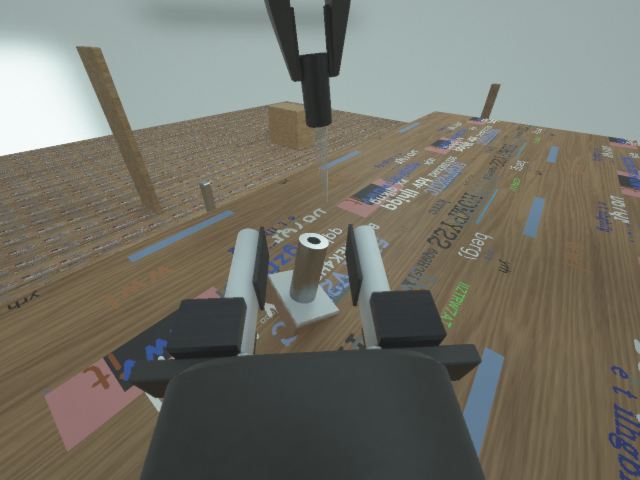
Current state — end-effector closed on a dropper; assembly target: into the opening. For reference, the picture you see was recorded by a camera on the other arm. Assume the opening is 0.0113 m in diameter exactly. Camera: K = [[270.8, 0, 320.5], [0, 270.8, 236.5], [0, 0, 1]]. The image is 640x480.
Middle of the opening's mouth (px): (313, 240)
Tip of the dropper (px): (326, 202)
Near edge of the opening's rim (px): (313, 244)
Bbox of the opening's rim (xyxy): [307, 236, 320, 244]
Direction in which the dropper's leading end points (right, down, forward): [0.10, 0.83, 0.54]
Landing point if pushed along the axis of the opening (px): (316, 246)
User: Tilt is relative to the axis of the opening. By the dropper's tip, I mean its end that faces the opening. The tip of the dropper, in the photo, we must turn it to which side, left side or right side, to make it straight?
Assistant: left
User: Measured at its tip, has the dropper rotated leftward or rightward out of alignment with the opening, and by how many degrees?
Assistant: Rightward, 16°
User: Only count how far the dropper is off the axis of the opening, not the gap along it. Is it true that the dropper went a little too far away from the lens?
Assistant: No
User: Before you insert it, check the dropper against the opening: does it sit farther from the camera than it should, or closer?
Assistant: Closer
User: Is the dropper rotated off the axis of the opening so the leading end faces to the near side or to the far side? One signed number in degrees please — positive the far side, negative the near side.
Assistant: 5
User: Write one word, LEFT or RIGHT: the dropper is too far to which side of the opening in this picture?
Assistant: RIGHT
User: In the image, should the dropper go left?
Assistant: Yes
